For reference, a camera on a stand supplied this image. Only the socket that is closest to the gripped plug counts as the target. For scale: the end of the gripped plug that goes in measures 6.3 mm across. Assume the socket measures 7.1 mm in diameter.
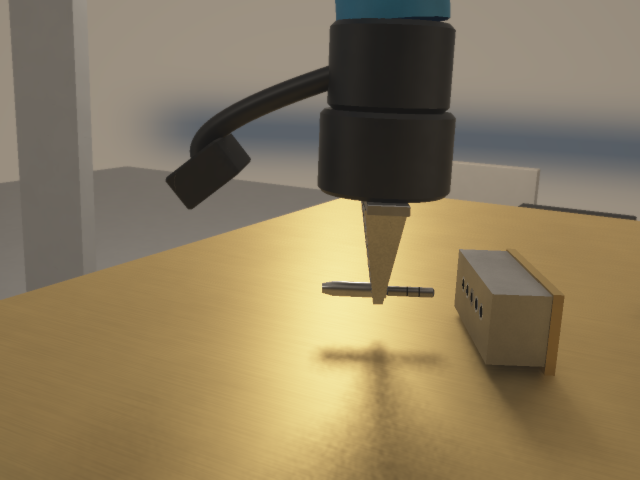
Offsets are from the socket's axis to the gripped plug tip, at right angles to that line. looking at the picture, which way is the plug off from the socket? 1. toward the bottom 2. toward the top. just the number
1
